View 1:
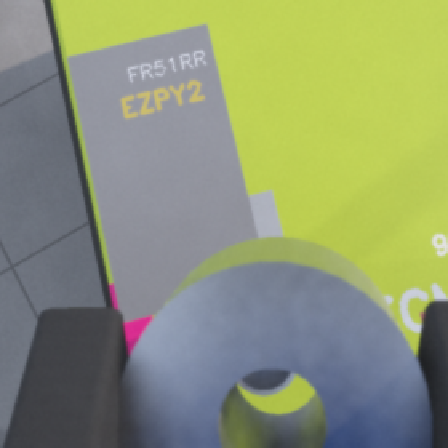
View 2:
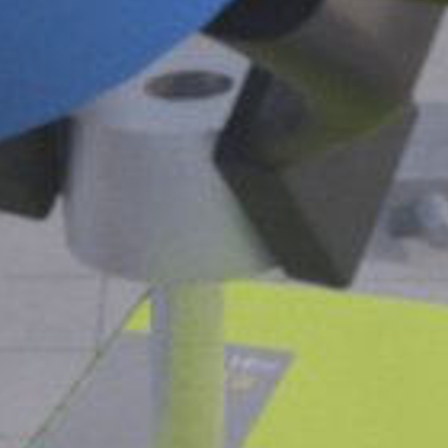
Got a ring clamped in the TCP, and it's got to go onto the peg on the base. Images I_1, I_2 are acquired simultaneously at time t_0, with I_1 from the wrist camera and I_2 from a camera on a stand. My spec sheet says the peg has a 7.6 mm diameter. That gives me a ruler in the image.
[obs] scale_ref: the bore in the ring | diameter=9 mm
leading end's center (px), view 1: [277, 367]
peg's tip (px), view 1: [264, 359]
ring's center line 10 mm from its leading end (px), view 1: [274, 402]
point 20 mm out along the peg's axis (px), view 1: [266, 425]
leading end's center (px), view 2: [197, 232]
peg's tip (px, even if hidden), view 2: [188, 237]
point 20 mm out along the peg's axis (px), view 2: [190, 46]
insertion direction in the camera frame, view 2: [-0.01, 0.95, 0.32]
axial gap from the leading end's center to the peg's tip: 1.0 mm
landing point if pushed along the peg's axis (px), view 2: [197, 241]
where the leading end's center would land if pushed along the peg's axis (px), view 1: [277, 365]

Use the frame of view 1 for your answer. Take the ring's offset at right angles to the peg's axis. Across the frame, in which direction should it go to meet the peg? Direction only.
left

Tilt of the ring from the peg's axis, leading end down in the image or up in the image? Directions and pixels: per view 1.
up

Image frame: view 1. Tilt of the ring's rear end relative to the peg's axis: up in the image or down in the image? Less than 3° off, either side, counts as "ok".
ok

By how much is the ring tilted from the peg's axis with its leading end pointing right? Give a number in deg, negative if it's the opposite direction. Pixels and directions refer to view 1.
3

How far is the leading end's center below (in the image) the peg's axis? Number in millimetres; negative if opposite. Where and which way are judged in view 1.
0.6

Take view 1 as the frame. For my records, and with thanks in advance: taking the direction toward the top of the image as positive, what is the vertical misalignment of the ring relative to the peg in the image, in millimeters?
-0.6 mm
